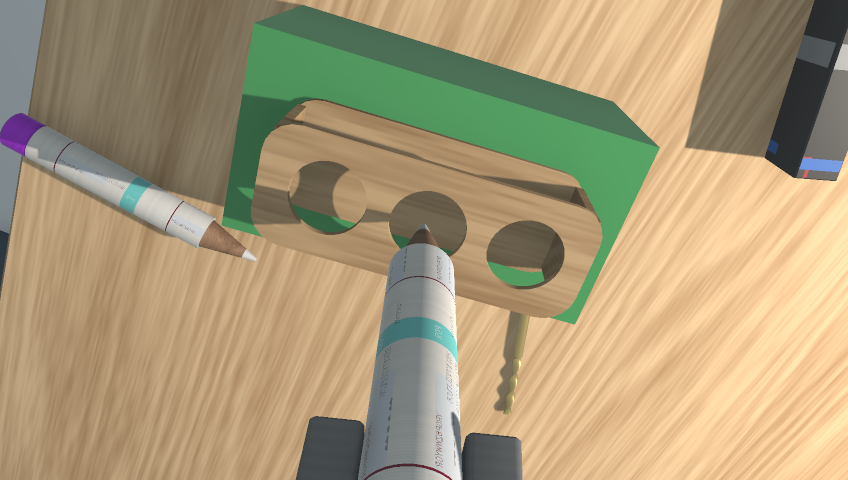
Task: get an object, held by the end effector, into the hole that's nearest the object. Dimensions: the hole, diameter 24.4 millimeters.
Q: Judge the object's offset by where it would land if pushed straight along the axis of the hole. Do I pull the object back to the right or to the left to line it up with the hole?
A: right

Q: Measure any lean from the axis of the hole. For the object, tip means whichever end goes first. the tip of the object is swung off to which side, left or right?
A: left

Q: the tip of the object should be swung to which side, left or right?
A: right

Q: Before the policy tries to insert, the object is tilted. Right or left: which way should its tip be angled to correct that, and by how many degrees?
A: Right, 2 degrees

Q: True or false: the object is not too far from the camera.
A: True

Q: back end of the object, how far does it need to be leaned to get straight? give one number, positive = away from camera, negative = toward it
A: -2°
